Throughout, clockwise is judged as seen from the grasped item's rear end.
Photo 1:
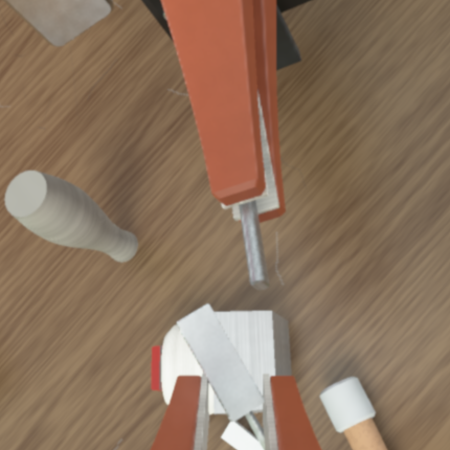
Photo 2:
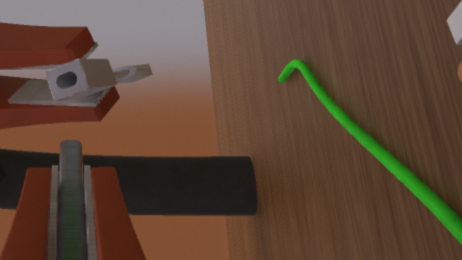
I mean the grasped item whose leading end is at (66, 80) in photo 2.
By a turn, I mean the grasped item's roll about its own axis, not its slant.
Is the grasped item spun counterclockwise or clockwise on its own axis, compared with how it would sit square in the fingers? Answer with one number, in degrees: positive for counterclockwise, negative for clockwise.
-5

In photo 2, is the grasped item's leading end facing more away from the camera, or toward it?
Toward

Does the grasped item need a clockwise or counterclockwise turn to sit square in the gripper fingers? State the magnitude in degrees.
Counterclockwise, 5°
